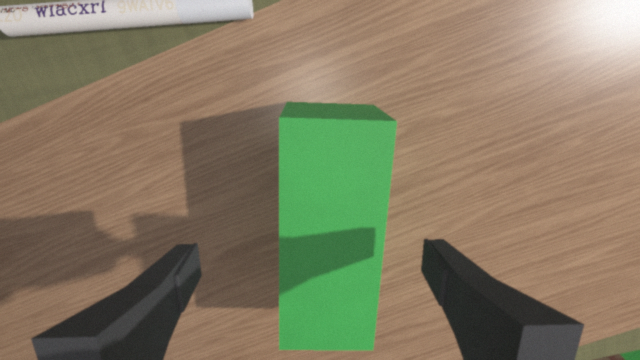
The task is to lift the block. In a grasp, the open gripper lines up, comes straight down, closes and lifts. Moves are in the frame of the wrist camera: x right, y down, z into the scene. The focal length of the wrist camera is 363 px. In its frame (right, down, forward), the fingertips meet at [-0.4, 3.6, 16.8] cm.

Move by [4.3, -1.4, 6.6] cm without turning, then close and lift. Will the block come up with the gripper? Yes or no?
No

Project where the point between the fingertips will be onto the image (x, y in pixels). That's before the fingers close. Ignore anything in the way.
[380, 213]

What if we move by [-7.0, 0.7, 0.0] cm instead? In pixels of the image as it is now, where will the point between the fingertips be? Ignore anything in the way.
[160, 272]

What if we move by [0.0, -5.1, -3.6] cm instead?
[309, 139]
